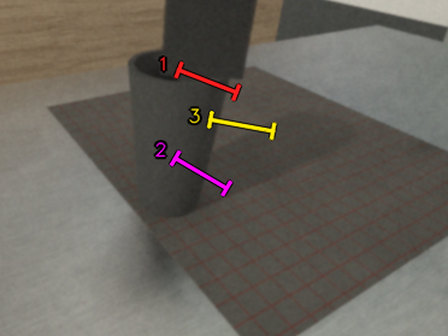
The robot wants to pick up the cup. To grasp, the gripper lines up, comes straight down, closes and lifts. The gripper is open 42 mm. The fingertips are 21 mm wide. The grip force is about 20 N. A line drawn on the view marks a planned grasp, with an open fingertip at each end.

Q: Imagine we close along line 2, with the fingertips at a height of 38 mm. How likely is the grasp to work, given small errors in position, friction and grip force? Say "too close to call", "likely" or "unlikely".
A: likely
